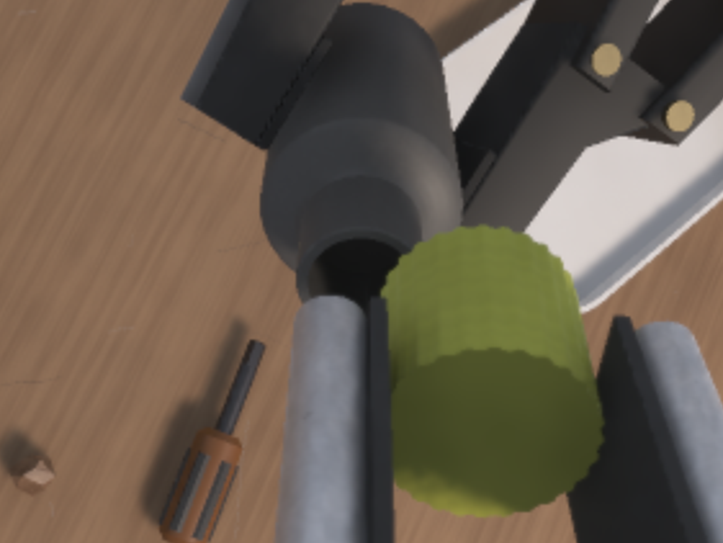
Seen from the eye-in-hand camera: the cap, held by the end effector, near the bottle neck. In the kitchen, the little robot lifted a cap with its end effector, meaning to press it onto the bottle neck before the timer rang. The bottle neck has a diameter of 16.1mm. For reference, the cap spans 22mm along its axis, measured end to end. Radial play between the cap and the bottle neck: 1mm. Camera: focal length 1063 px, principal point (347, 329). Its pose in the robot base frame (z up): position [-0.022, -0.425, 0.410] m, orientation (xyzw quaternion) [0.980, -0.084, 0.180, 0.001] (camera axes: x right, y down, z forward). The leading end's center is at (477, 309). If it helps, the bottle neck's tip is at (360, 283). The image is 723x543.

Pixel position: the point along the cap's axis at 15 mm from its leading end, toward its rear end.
(484, 393)
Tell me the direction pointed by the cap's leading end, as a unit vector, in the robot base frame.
[0.43, 0.55, -0.71]
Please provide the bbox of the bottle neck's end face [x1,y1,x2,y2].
[295, 227, 425, 335]
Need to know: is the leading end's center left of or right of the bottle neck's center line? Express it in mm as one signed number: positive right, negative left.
13.6
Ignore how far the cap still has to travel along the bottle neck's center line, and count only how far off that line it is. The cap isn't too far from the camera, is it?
No, it isn't.
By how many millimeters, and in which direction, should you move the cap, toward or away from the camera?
1.4 mm away from the camera
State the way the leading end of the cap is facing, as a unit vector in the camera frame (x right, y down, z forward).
[0.05, -0.60, 0.80]
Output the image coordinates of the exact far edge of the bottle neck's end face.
(366, 335)
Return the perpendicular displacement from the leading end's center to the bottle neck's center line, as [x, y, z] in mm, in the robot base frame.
[-12.1, 0.1, -6.5]
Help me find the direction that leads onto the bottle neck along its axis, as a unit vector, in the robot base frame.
[0.39, 0.56, -0.73]
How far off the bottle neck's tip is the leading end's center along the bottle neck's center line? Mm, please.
9.2 mm
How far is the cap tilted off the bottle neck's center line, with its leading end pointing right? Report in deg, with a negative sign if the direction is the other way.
2
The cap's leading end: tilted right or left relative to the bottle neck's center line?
Right
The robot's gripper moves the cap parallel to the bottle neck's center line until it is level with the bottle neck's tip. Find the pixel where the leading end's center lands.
(471, 265)
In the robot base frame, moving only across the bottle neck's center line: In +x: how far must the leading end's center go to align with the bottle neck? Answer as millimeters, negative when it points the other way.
-12.1
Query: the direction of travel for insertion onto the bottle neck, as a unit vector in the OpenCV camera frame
[0.01, -0.60, 0.80]
